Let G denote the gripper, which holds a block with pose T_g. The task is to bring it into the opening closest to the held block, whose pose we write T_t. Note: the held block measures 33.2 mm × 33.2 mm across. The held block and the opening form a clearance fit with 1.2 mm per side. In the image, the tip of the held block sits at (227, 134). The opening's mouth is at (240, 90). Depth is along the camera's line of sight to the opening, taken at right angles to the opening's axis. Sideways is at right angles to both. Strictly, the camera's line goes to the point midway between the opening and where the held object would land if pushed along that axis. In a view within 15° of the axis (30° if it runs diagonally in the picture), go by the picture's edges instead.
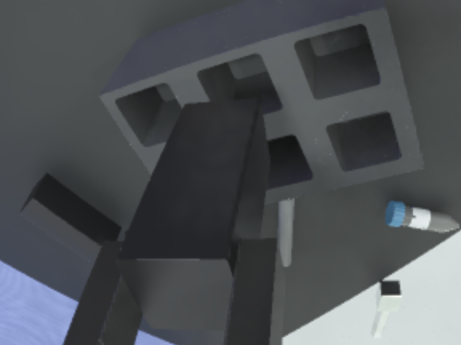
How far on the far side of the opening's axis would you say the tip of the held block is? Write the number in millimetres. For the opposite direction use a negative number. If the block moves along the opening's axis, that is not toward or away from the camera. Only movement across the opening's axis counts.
-6.7
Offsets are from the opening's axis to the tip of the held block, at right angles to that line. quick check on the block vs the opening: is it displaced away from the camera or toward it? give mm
toward the camera, 6.7 mm
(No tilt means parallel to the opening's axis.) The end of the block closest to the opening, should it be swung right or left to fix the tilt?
It should be swung left.
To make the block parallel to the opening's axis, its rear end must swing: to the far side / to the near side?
far side
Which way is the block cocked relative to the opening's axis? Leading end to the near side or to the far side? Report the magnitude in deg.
5° to the far side
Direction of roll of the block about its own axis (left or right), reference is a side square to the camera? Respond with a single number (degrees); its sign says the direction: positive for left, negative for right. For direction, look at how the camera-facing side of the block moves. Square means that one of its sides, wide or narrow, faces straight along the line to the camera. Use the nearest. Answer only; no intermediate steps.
24
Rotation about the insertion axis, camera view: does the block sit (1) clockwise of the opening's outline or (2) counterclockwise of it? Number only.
1
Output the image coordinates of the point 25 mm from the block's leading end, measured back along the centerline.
(217, 170)
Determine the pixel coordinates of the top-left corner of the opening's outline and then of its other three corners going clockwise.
(194, 72), (259, 51), (284, 109), (223, 125)
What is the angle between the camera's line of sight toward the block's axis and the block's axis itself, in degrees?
34
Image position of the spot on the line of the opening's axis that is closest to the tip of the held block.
(226, 146)
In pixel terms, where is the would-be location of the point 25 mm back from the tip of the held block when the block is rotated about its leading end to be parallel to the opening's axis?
(218, 174)
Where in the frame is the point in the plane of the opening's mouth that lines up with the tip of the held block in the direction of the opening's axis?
(242, 79)
